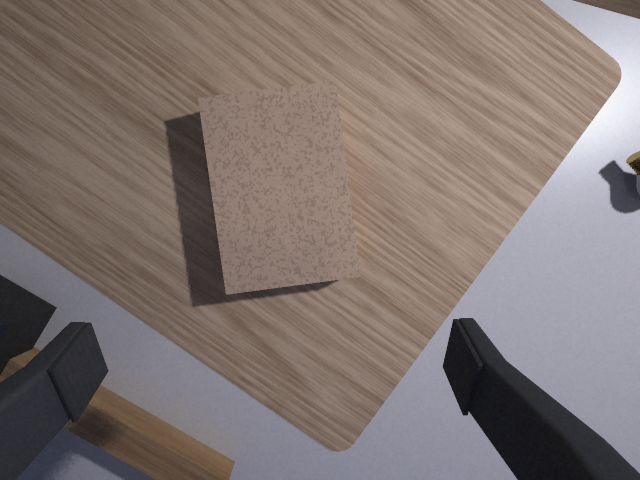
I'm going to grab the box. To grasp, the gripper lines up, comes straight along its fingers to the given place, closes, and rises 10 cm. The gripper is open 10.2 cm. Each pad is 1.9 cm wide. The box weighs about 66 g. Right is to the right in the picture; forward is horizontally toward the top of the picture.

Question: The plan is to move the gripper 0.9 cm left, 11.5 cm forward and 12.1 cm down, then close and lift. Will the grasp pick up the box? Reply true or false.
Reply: false

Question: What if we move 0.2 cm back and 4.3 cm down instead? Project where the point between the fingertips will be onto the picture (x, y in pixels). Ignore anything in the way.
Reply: [285, 315]

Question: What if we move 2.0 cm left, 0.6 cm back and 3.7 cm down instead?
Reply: [234, 330]

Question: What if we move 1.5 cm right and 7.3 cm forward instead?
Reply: [328, 93]

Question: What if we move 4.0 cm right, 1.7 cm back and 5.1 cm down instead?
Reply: [379, 345]

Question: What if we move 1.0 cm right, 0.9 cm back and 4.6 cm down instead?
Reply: [310, 330]

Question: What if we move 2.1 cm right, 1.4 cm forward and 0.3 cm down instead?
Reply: [345, 296]

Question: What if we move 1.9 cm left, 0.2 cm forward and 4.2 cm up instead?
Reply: [146, 409]

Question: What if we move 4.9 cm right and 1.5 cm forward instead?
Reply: [442, 293]
